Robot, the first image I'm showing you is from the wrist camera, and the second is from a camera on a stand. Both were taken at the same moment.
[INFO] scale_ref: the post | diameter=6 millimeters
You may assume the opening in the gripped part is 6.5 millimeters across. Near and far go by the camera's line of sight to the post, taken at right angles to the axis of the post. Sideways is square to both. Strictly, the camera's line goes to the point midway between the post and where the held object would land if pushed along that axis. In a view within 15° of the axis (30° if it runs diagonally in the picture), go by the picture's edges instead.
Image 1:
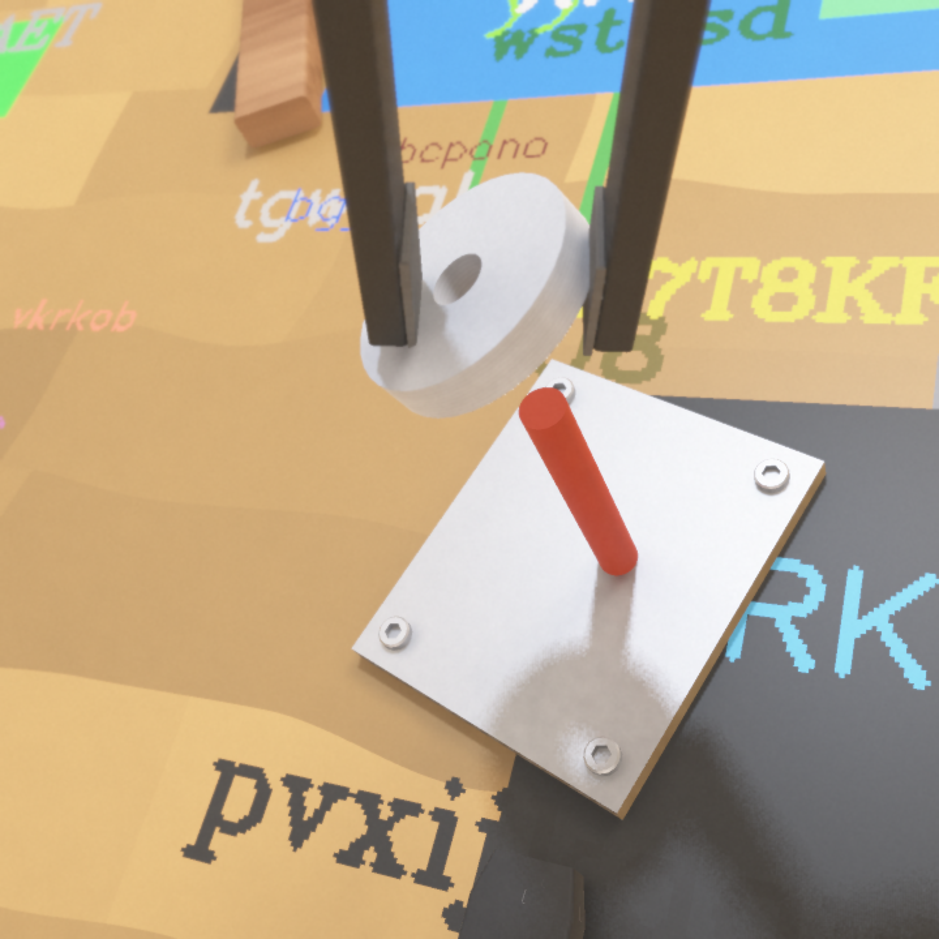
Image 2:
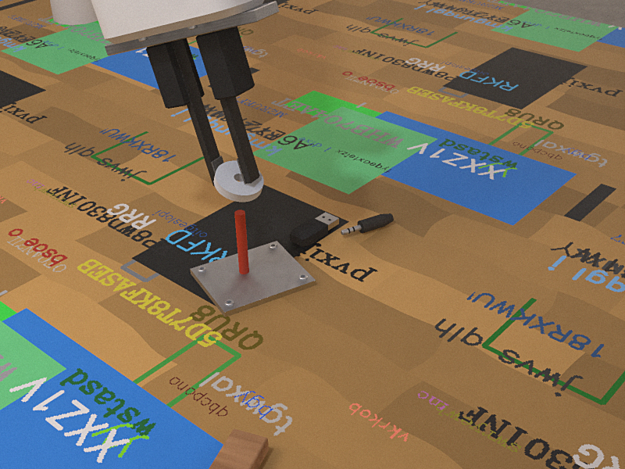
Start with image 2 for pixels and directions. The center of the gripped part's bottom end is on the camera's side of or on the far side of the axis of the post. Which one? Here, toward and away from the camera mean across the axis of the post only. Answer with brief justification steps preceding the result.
Image 2: bottom at [237, 184], post at [239, 212]
Image 1: bottom at [490, 309], post at [542, 408]
Let g be the gap along the axis, d the offset away from image 2's camera, and s the offset to the right in image 2
s ≈ 0.1 mm
In image 2 it looks 15.7 mm out along the axis: 0.86 g + 0.52 d = 15.7
In image 1 it looks 11.9 mm out along the axis: 0.61 g - 0.78 d - 0.15 s = 11.9
Solving: g = 18.7 mm, d = -0.7 mm
Answer: Camera's side

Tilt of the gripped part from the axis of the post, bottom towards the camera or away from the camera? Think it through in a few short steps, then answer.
Bottom at [237, 184]
10 mm back along its center line: [241, 172]
If it were straight, that would be at [236, 169]
The difference has a component of 2.2 px towards the camera
At about 0.86 px/mm, that's 2.2 / 0.86 = 2.6 mm
Its top leans asin(2.6 / 10) = 15° that way, so its bottom points away from the camera
Answer: Away
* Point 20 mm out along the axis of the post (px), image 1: [490, 305]
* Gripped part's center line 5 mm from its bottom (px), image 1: [460, 282]
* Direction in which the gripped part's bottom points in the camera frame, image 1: [0.63, 0.49, 0.61]
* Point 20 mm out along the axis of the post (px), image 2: [237, 182]
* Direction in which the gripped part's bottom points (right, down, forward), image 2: [-0.25, 0.66, 0.71]
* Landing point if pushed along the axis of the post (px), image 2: [240, 213]
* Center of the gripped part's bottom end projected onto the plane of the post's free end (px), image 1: [538, 405]

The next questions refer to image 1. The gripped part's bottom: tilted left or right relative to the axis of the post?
Right

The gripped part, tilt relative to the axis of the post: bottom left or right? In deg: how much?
Right, 17 degrees
